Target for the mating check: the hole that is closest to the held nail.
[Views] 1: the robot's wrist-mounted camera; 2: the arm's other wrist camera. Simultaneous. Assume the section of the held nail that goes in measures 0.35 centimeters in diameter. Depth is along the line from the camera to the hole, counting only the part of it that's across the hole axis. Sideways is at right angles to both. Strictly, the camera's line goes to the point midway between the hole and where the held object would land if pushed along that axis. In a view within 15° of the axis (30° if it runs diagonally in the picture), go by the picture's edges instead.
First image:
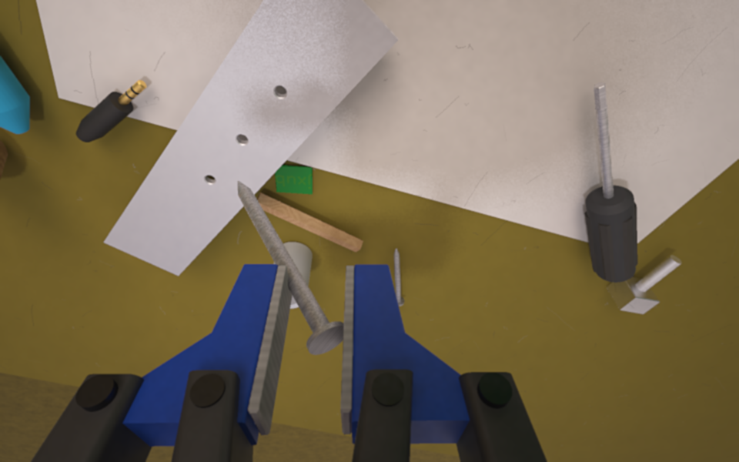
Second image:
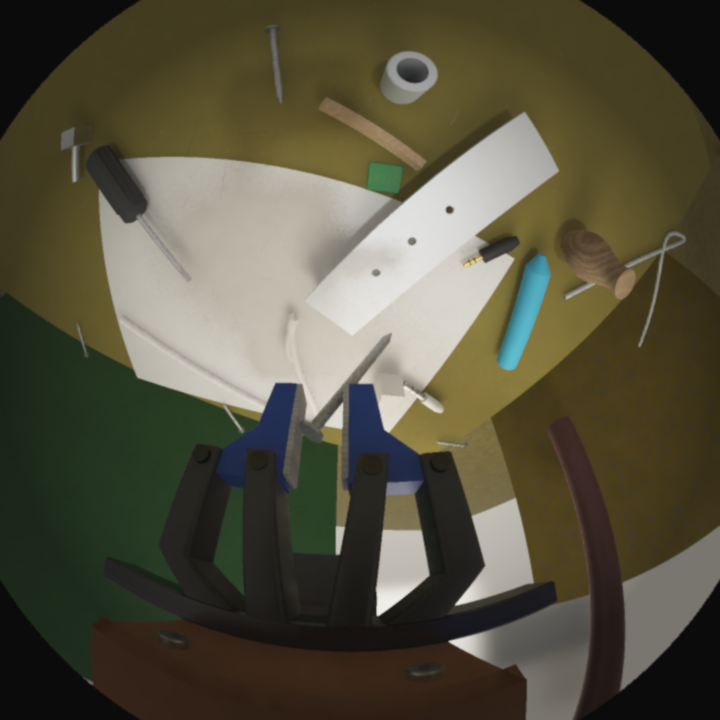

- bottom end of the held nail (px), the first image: (238, 181)
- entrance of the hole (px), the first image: (280, 92)
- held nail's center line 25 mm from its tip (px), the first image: (273, 243)
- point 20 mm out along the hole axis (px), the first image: (270, 118)
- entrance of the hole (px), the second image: (376, 272)
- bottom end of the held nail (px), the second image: (391, 332)
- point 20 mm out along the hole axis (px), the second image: (379, 289)
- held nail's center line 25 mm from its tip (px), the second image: (359, 372)
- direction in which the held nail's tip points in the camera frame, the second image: [0.49, -0.57, 0.66]
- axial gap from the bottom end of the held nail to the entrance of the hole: 54.4 mm
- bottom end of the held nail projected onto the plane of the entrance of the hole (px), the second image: (380, 273)
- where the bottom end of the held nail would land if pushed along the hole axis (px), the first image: (274, 92)
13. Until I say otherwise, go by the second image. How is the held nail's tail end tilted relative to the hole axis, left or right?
left
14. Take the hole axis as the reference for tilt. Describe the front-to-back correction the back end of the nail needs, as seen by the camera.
Leaning away from the camera
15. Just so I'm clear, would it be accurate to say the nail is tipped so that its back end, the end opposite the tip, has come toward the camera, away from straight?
Yes
